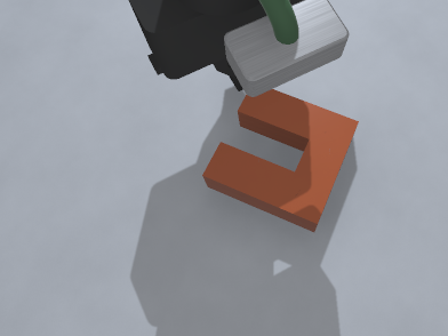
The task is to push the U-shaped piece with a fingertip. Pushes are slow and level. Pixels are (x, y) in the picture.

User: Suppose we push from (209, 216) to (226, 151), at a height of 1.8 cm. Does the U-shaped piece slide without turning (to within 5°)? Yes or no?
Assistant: No
